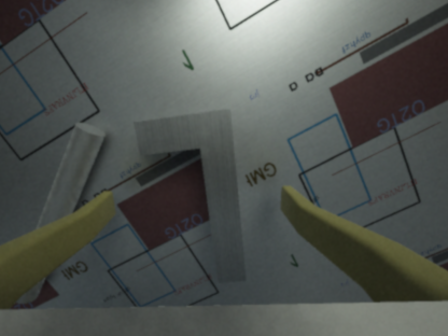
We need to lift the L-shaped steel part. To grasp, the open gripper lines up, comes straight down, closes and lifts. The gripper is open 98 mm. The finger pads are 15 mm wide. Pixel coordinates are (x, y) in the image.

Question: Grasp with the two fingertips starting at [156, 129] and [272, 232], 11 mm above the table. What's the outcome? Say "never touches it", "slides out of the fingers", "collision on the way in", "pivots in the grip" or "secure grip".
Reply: collision on the way in
